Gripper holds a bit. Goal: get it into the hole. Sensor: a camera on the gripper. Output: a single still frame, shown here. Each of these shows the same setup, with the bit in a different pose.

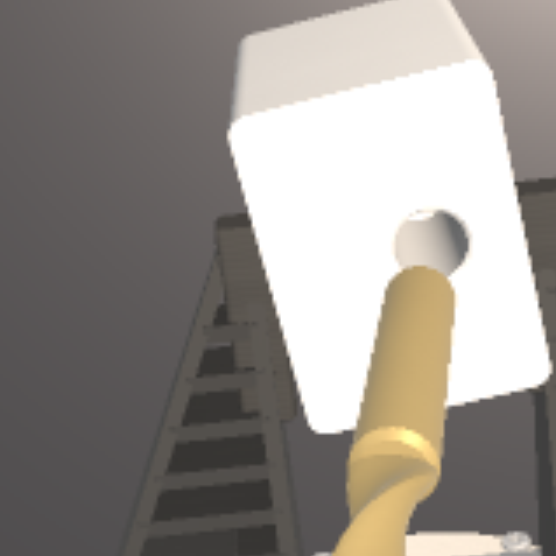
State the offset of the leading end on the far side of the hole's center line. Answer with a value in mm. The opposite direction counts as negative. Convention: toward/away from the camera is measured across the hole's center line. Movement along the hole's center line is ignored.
2.9

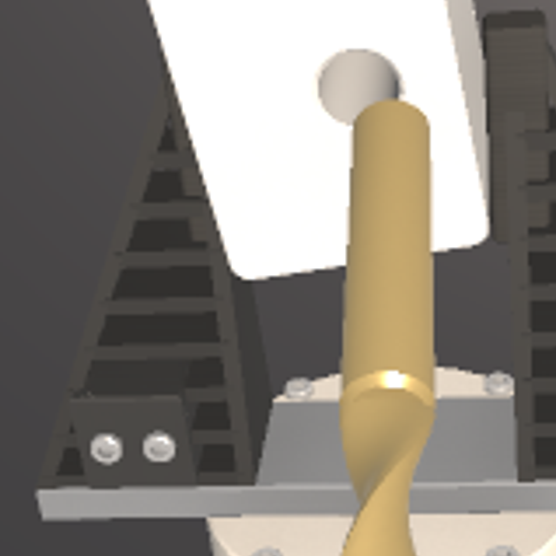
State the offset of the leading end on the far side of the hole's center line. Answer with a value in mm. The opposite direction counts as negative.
1.2

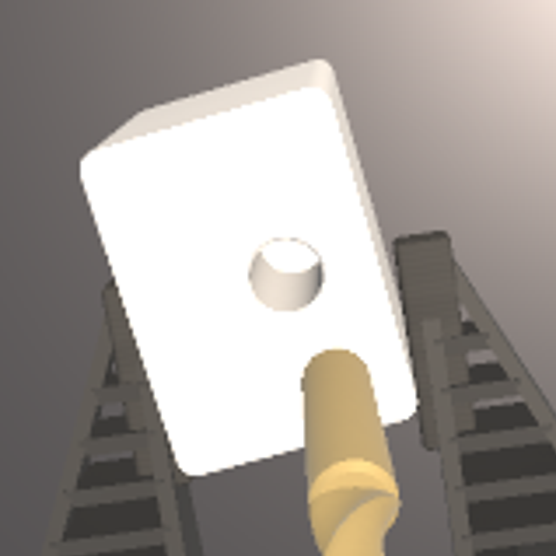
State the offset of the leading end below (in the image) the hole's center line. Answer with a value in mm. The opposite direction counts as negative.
11.5
